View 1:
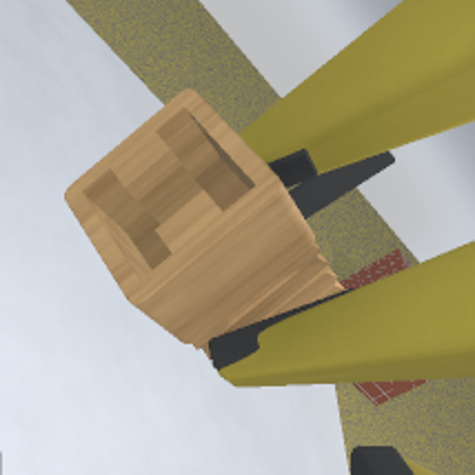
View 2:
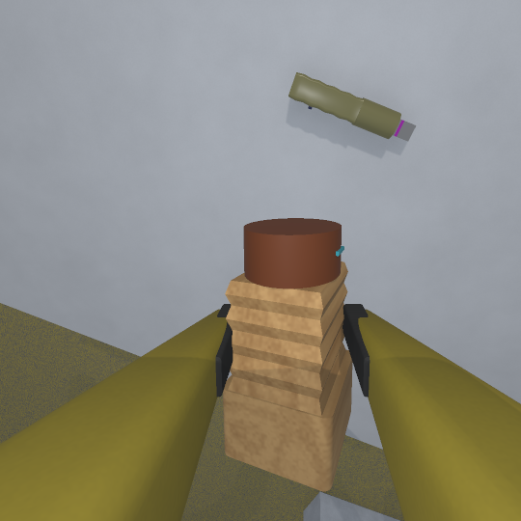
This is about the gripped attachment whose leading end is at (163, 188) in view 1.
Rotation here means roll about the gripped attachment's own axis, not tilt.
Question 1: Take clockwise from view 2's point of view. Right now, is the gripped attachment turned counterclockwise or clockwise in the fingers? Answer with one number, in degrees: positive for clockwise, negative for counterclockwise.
21
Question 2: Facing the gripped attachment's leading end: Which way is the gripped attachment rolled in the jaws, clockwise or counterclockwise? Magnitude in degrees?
Counterclockwise, 21°
